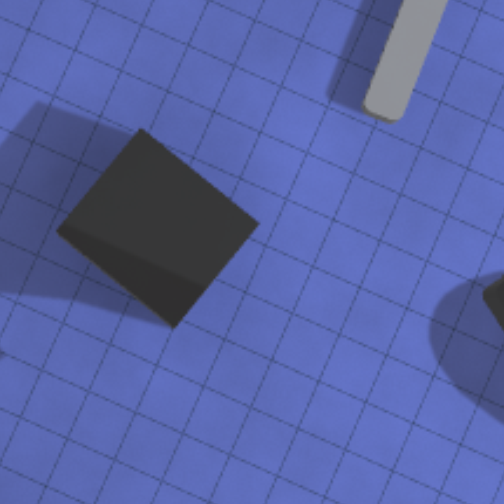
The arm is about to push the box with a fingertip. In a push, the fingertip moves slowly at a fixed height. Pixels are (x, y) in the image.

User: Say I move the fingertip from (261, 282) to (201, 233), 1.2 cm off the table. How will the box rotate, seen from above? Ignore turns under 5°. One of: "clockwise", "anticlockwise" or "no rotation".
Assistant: anticlockwise

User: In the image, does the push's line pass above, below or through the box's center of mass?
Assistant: Above it

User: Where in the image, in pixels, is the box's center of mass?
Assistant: (157, 230)

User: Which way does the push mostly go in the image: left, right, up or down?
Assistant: left
